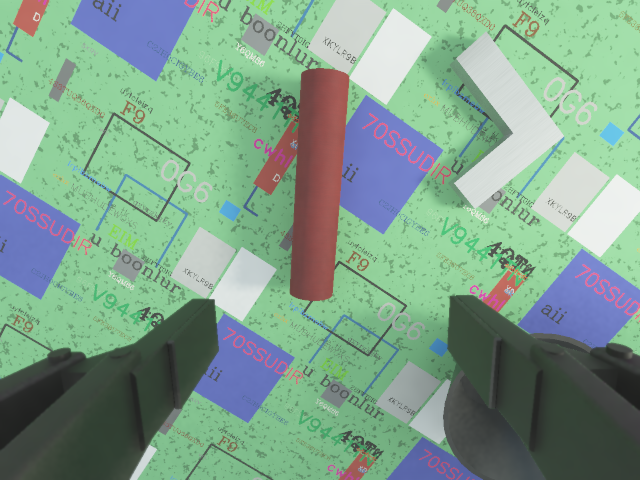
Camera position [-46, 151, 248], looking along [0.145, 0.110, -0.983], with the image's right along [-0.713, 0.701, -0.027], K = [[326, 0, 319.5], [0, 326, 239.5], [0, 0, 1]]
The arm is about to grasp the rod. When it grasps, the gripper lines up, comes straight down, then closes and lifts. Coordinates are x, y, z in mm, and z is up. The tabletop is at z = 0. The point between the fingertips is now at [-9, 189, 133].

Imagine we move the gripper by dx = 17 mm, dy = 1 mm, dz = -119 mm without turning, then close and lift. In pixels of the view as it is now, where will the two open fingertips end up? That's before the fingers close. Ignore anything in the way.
[256, 271] and [373, 269]

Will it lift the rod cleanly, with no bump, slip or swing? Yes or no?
Yes
